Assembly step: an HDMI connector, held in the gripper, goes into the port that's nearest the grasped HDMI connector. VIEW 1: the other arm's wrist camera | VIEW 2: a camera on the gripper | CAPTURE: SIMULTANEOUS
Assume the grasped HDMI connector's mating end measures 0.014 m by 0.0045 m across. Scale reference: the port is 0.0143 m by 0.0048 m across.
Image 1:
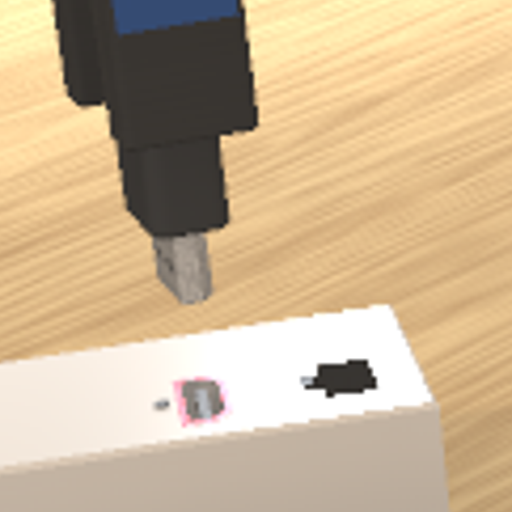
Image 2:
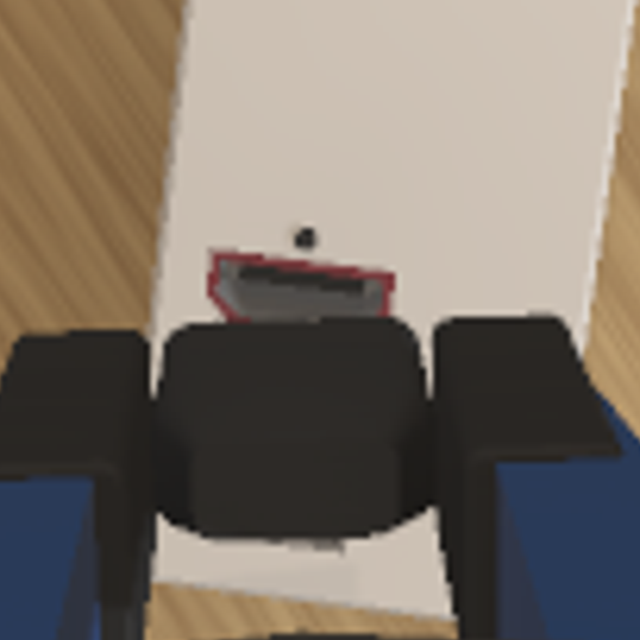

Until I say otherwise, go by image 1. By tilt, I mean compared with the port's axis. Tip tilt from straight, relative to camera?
4° toward the camera.
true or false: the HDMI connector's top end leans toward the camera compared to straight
false
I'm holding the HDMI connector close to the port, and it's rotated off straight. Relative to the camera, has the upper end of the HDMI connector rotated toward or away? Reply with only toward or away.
away
